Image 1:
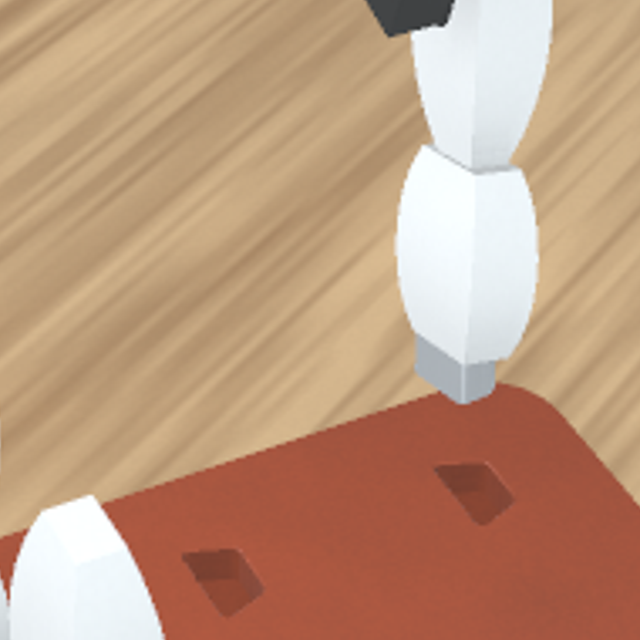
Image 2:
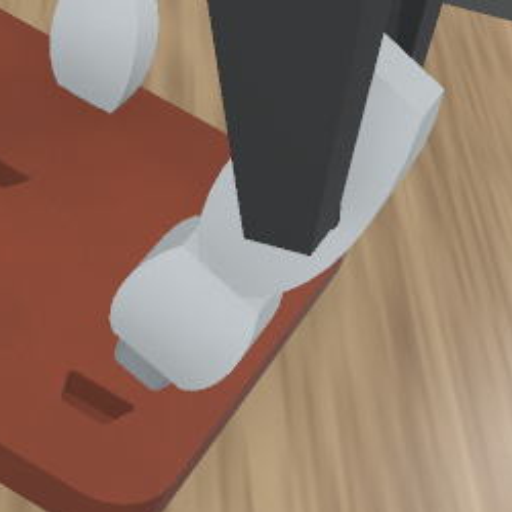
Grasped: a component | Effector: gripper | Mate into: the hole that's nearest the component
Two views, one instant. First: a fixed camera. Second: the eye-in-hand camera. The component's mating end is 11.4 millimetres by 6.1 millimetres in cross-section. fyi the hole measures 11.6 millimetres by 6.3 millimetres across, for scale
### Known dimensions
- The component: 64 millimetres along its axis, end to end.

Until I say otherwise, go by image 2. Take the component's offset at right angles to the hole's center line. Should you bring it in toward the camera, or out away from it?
Out away from it
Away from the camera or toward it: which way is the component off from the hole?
toward
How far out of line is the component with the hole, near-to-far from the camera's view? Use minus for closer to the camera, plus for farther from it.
-1.4 mm
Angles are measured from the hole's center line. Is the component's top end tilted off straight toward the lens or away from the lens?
Toward the lens, 14 degrees.
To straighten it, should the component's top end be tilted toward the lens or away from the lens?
Away from the lens, 14 degrees.
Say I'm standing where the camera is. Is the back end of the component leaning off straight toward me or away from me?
Toward
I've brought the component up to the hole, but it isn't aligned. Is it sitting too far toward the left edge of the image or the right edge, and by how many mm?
The right edge, 5.6 mm
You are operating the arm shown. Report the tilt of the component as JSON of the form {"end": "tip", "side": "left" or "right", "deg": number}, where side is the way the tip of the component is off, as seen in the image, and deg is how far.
{"end": "tip", "side": "left", "deg": 12}
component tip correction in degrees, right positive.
12
